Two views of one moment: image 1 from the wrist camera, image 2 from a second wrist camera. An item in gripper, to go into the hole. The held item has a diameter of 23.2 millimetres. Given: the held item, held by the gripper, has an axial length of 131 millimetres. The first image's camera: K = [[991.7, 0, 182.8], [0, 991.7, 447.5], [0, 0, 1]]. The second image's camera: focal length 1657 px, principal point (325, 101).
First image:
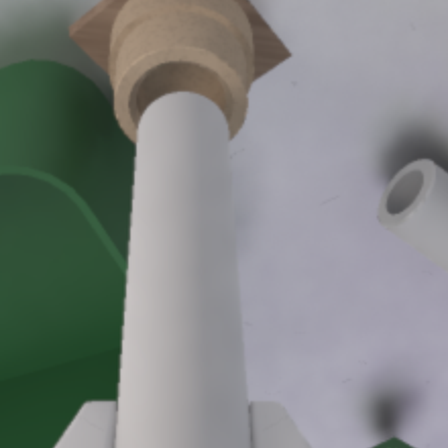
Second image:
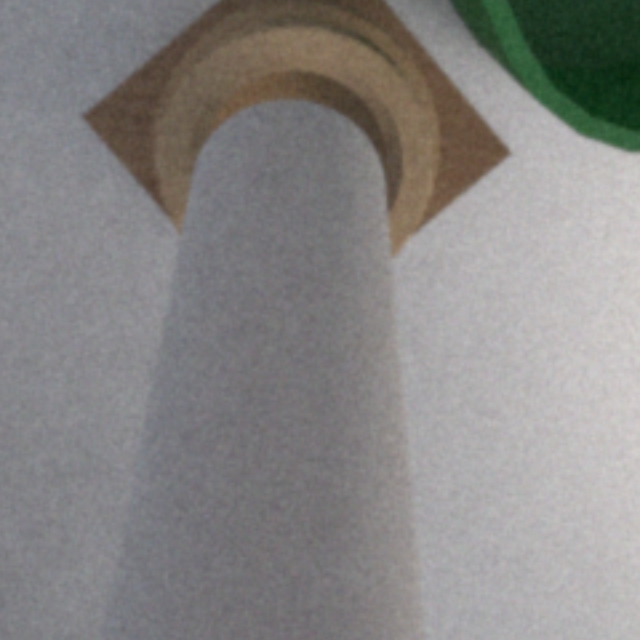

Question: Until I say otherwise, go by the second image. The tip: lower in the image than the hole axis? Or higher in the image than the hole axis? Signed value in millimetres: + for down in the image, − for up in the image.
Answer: 1
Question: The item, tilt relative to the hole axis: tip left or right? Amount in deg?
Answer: 0°
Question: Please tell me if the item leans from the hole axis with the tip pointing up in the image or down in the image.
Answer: Up
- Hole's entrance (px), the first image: (180, 106)
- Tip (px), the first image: (183, 136)
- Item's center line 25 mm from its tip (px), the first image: (183, 185)
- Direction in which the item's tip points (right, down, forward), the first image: [0.00, -0.69, 0.72]
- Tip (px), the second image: (288, 190)
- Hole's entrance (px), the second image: (295, 163)
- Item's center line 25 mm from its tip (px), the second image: (283, 282)
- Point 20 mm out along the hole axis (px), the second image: (294, 190)
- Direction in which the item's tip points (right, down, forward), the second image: [0.00, -0.34, 0.94]
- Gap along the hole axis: 13 mm
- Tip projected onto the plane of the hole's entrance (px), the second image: (290, 172)
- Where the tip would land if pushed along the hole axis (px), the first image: (183, 102)
